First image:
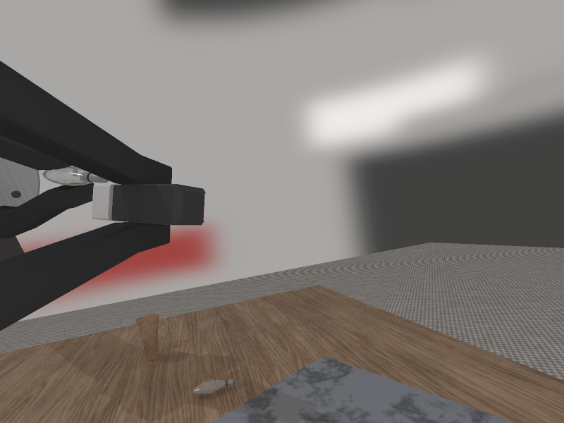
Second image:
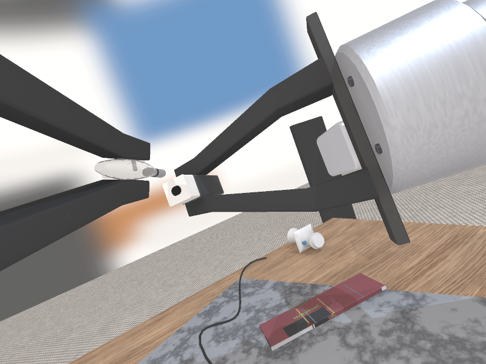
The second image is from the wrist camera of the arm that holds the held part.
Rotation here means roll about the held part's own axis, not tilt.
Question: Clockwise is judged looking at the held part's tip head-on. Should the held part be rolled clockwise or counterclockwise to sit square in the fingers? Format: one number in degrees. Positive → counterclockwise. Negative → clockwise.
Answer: 20

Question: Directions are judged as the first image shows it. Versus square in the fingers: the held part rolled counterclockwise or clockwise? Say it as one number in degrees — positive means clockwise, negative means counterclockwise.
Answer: 20

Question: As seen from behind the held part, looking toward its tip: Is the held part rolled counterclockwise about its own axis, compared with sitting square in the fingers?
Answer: yes

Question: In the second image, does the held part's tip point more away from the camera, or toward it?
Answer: away
